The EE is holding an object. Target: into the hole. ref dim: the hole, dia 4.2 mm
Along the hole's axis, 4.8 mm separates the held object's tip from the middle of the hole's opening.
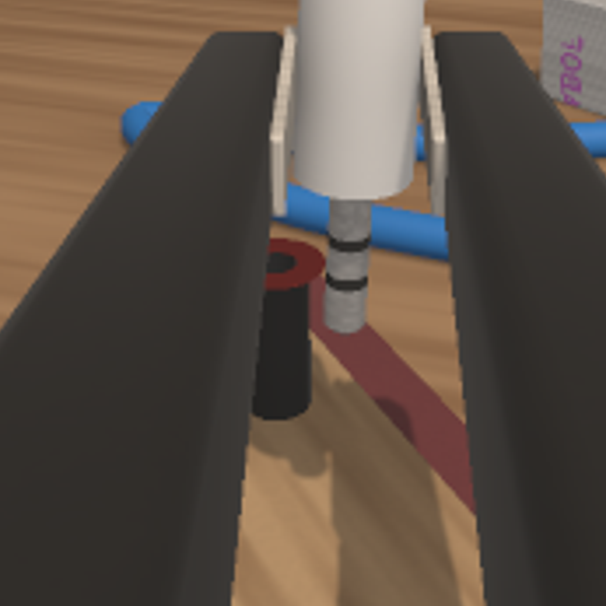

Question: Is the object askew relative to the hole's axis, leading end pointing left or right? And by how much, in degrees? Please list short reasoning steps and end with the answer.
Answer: Leading end at (344, 325)
20 mm back along its center line: (356, 102)
If it were straight, that would be at (343, 99)
The difference has a component of 12.3 px right
At about 12.47 px/mm, that's 12.3 / 12.47 = 1.0 mm
Its back end leans asin(1.0 / 20) = 3° that way, so its leading end points left
So: 3° left
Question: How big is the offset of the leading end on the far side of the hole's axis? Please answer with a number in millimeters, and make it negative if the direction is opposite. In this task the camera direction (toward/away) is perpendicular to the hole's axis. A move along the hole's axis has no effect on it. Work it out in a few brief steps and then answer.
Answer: Leading end at (344, 325), hole at (276, 263)
Gap along the axis ≈ 4.8 mm
Pushed straight in, it lands at (344, 378)
Its miss has a component of 115.6 px towards the camera
Scale that way ≈ 5.93 px/mm
Offset = 115.6 / 5.93 = 19.5 mm
So: -19.5
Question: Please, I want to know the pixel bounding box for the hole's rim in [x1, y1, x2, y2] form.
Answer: [254, 252, 297, 274]
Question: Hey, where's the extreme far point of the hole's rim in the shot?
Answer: (276, 252)
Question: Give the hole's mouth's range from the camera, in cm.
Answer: 13.8 cm
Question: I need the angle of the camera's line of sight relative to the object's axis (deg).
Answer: 58
